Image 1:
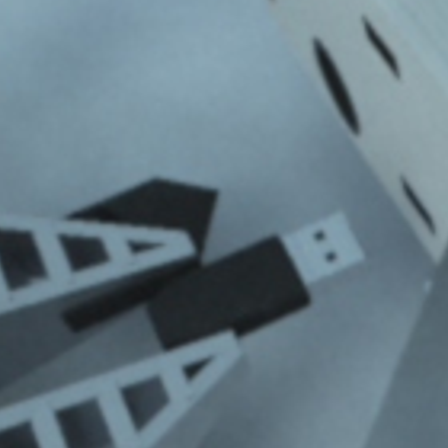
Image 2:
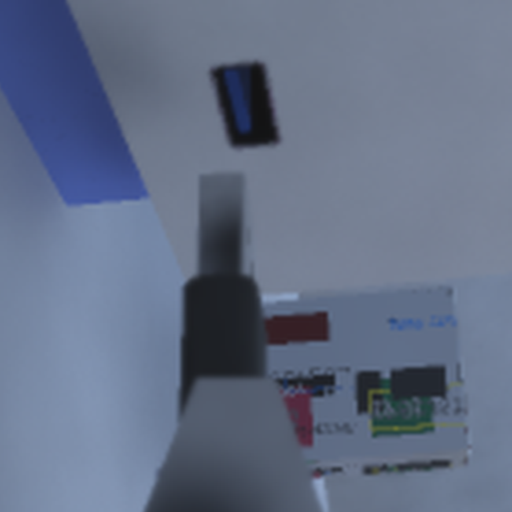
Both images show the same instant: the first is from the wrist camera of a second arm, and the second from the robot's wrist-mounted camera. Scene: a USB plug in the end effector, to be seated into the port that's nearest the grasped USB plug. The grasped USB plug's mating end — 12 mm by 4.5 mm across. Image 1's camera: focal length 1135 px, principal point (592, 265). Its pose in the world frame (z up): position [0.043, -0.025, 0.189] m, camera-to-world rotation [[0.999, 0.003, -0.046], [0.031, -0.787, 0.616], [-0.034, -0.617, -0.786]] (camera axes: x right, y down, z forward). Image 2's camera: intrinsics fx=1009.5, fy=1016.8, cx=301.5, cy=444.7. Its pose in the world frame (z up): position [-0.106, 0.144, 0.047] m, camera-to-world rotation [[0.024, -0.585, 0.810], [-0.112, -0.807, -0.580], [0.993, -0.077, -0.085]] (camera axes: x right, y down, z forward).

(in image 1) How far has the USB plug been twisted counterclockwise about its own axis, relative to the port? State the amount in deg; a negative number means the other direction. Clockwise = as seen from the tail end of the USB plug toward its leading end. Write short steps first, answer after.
Across its leading end, its midline runs from (344, 217) to (370, 264)
Matched to the port, that would run from (344, 219) to (369, 262)
So it's rolled about 4° clockwise
Answer: -4

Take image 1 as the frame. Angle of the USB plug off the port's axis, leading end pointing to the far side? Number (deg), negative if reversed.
-2

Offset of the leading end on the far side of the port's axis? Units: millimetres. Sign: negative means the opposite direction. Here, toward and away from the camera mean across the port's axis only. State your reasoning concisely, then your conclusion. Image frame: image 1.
Image 1: leading end at (357, 240), port at (418, 205)
Image 2: leading end at (229, 208), port at (246, 107)
Let g be the gap along the axis, d the offset away from image 1's camera, and s the offset downward in image 1
s ≈ 1.2 mm
In image 1 it looks 12.7 mm out along the axis: 0.98 g + 0.19 d = 12.7
In image 2 it looks -2.1 mm across the axis (right is positive): -0.84 d - 0.54 s = -2.1
Solving: g = 12.6 mm, d = 1.7 mm
Answer: +1.7
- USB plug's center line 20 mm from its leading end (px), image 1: (252, 287)
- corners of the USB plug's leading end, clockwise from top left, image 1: (341, 210), (368, 256), (372, 271), (346, 225)
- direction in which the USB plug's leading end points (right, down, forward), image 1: [0.87, -0.42, 0.26]
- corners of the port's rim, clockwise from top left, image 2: (211, 68), (262, 62), (278, 142), (232, 147)
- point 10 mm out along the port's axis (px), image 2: (248, 186)
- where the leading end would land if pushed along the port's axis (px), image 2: (227, 108)
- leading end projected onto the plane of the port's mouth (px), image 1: (419, 211)

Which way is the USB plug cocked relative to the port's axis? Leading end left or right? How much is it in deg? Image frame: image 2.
2° right

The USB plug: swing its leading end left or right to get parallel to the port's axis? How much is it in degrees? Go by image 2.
2° left
